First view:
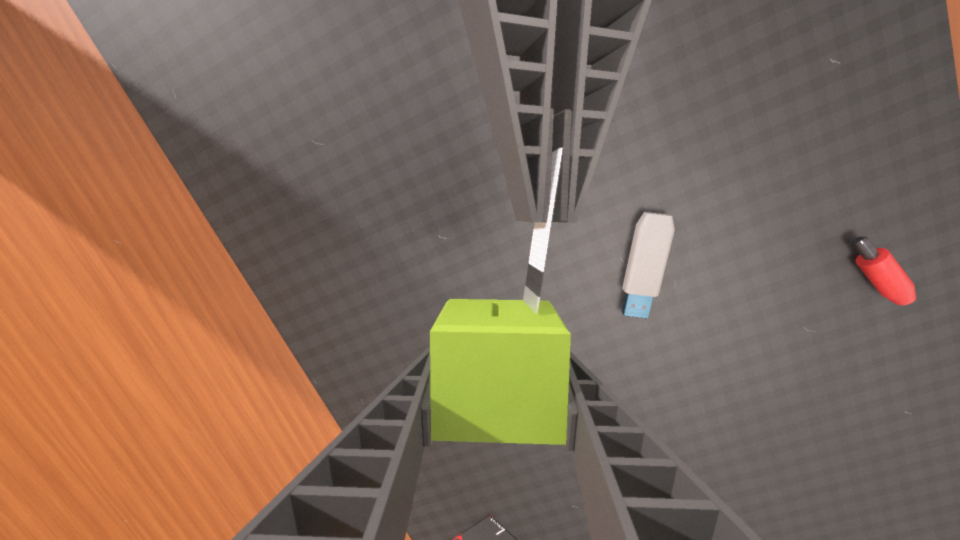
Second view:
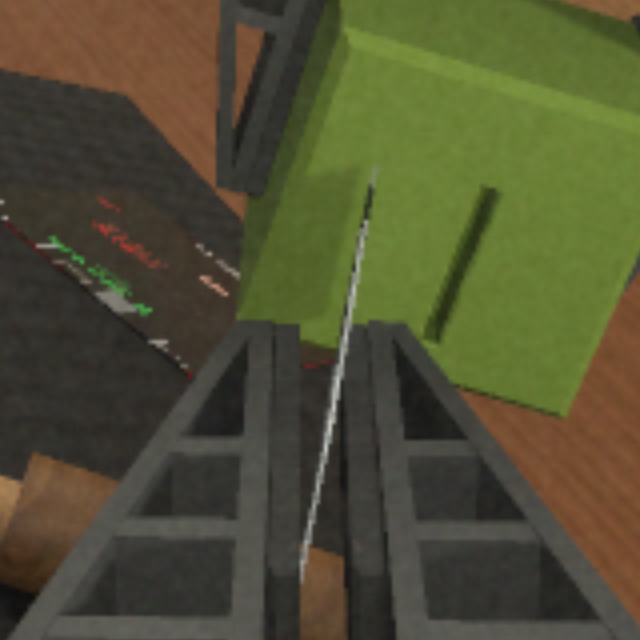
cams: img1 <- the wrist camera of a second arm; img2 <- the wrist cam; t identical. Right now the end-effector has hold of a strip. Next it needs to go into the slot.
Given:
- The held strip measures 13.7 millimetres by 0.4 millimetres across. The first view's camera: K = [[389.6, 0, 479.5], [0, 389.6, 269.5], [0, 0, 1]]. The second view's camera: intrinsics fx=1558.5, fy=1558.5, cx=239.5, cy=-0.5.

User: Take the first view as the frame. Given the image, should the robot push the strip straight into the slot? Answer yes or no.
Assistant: No. Tilt the strip's back end 7 degrees left, pivoting on its tip. Roll it 8 degrees clockwise, as seen from its back end. Move the strip 0.86 cm left. Then slide it straight in.
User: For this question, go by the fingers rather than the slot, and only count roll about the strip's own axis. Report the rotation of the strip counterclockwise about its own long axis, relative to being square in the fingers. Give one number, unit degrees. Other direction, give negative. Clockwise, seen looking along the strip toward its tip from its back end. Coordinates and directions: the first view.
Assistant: -10
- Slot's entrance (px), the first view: [495, 308]
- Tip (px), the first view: [529, 306]
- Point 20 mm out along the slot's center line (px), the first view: [496, 228]
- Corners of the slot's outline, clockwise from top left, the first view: [492, 302], [498, 302], [498, 316], [492, 315]
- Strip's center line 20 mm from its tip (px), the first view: [541, 226]
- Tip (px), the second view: [360, 242]
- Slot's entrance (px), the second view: [459, 268]
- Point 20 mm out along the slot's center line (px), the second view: [485, 412]
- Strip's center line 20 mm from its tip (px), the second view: [337, 371]
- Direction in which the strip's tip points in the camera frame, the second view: [0.15, -0.30, 0.94]
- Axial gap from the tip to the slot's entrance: 0.07 cm
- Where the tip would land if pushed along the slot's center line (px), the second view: [359, 238]
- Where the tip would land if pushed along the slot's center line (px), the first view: [529, 309]
